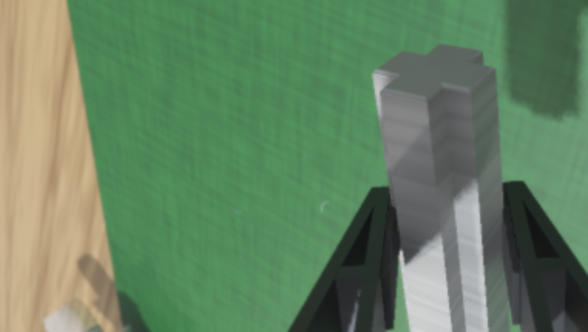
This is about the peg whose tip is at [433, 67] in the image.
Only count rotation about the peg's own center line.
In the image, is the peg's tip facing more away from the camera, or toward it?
Toward
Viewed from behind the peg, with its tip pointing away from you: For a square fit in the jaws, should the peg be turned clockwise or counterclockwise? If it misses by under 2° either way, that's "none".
Clockwise
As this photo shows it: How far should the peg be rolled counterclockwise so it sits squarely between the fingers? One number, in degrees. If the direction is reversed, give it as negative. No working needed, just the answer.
31
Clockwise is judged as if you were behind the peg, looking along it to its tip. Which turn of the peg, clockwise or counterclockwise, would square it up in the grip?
Clockwise
